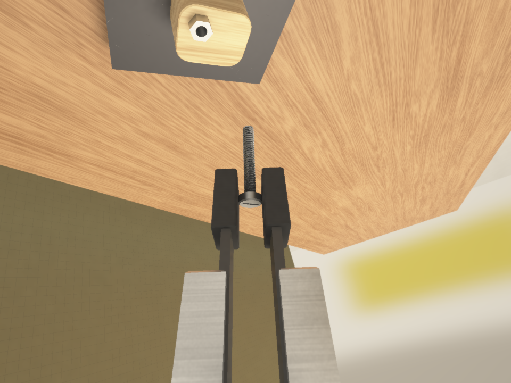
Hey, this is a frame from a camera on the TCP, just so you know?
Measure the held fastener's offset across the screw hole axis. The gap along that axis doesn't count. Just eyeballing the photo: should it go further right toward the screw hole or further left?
It should go further left.

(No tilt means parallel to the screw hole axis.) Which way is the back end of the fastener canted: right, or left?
It's canted left.

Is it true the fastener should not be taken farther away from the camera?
Yes
